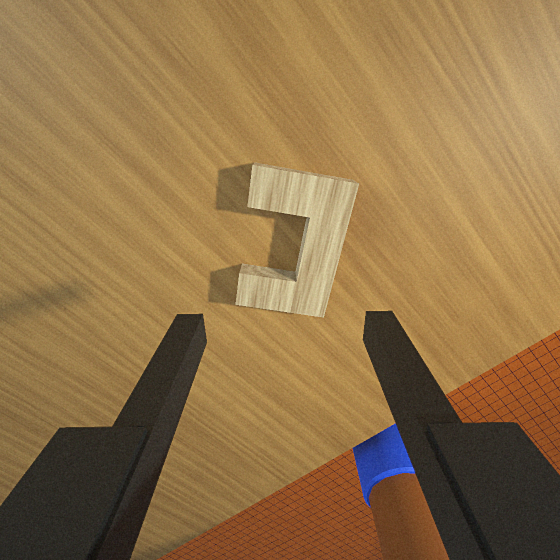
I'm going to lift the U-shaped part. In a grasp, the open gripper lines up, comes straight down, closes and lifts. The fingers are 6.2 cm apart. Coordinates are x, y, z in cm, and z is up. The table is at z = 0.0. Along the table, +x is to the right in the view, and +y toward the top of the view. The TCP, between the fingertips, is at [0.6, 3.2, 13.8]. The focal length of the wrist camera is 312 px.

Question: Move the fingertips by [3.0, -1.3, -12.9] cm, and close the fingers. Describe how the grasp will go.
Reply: It's held firmly, and lifts cleanly.
